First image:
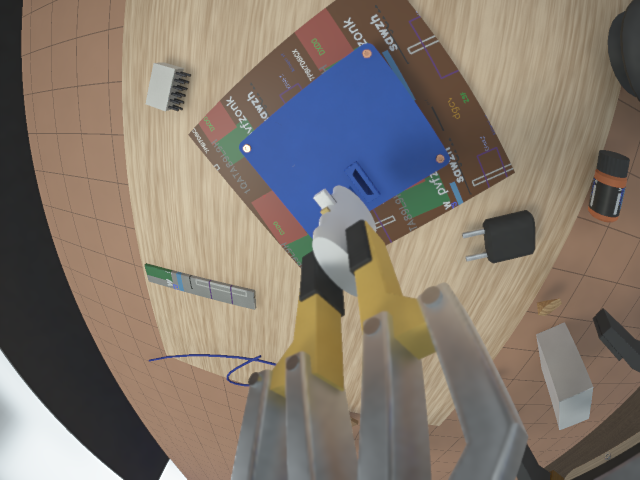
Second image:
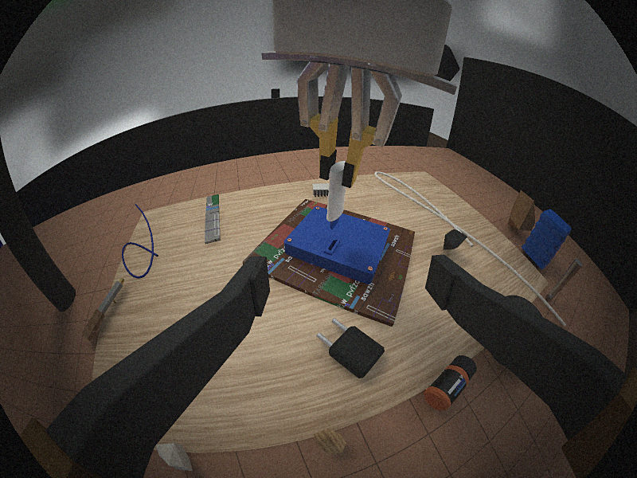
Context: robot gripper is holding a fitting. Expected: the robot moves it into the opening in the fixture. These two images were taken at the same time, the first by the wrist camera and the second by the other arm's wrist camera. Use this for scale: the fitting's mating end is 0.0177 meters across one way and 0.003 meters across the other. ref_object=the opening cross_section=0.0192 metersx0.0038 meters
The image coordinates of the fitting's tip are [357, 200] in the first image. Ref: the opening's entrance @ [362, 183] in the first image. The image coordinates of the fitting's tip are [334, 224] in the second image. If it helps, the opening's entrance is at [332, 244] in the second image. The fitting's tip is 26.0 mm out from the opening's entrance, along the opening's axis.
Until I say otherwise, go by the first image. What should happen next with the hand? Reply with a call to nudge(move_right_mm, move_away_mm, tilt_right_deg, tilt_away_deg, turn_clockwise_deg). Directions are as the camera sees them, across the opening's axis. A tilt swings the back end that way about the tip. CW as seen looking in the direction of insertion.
nudge(0.0, -0.1, 0, 0, 0)
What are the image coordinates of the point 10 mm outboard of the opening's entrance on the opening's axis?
[360, 189]
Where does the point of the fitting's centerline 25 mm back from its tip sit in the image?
[352, 222]
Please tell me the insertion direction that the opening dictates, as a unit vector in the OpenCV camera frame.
[0.20, -0.49, 0.85]
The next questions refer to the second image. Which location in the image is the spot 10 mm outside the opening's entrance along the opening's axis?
[333, 237]
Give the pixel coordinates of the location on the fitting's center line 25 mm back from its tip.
[336, 202]
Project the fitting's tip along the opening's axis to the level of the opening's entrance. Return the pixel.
[332, 244]
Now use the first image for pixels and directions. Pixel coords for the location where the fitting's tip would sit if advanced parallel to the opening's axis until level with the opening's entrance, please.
[362, 183]
